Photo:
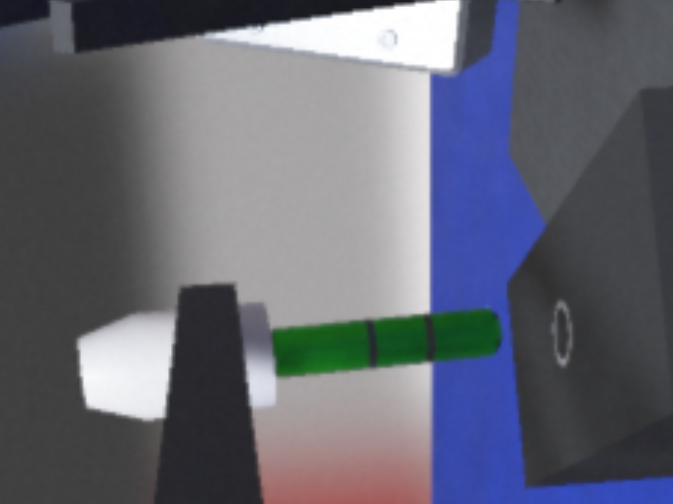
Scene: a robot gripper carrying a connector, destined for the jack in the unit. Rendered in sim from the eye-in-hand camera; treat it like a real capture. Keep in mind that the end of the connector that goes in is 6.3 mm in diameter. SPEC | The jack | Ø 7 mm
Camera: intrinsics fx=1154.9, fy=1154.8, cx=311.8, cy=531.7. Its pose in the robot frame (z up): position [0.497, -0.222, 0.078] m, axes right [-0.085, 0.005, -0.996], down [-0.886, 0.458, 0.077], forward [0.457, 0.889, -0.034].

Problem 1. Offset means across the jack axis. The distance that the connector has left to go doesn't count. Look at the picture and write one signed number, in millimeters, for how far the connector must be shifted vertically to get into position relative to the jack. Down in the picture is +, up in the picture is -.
+1 mm

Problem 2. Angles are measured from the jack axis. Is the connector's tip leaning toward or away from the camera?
It's leaning away from the camera.

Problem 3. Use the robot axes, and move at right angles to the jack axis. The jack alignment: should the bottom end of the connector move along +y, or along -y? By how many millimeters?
+y, 6 mm

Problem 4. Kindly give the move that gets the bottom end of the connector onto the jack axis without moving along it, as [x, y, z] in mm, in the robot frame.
[3.3, 6.0, 0.0]

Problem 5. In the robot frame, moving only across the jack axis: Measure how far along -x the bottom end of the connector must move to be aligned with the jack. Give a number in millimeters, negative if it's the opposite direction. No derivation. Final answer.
-3

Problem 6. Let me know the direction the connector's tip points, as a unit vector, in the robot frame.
[0.07, 0.05, -1.00]

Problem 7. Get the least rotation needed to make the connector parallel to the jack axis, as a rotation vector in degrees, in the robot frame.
[-3, 4, 0]

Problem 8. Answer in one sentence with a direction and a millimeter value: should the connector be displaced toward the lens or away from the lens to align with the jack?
It should be displaced 7 mm away from the lens.

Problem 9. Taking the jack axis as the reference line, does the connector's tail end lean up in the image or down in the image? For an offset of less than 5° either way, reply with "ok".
ok

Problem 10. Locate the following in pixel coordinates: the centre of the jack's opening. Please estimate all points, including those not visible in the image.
(562, 333)

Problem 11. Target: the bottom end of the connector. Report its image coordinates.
(496, 331)

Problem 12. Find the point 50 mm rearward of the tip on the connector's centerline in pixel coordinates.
(109, 369)

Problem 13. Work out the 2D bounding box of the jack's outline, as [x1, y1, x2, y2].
[555, 307, 569, 358]

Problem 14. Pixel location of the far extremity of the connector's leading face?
(492, 331)

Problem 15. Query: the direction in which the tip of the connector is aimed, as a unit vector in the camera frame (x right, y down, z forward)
[0.99, -0.12, 0.11]

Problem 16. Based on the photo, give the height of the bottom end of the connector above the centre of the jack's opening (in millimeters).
10 mm

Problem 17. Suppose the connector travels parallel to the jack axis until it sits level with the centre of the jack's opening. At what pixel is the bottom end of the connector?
(575, 325)

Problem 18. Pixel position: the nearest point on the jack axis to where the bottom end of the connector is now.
(487, 338)
